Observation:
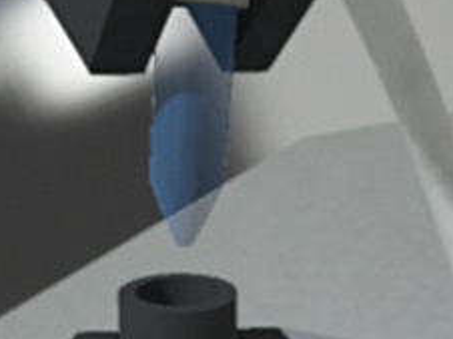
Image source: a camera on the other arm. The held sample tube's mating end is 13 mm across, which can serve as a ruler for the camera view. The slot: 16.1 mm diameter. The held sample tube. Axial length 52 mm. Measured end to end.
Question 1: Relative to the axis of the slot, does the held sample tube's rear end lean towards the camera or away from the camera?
Towards
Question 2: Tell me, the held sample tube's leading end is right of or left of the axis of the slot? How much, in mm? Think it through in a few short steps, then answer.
Tip at [184, 244], slot at [177, 290]
Gap along the axis ≈ 9.3 mm
Pushed straight in, it lands at [184, 293]
Its miss has a component of 7.4 px right
Scale that way ≈ 5.4 px/mm
Offset = 7.4 / 5.4 = 1.4 mm
Final answer: 1.4 mm right
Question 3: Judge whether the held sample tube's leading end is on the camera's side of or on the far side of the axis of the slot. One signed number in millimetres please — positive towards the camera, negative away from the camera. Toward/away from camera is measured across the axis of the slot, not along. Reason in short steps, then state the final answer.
Tip at [184, 244], slot at [177, 290]
Gap along the axis ≈ 9.3 mm
Pushed straight in, it lands at [184, 293]
Its miss has a component of 2.2 px towards the camera
Scale that way ≈ 1.78 px/mm
Offset = 2.2 / 1.78 = 1.2 mm
Final answer: +1.2
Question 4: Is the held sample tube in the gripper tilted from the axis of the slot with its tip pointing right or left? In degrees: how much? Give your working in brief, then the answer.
Tip at [184, 244]
30 mm back along its center line: [193, 71]
If it were straight, that would be at [181, 71]
The difference has a component of 11.4 px right
At about 6.0 px/mm, that's 11.4 / 6.0 = 1.9 mm
Its rear end leans asin(1.9 / 30) = 4° that way, so its tip points left
Final answer: 4 degrees left
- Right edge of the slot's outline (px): [220, 290]
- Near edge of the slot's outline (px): [177, 306]
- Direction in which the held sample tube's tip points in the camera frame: [-0.04, 0.95, 0.30]
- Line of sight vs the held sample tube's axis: 72 degrees
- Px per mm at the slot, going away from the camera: 1.8
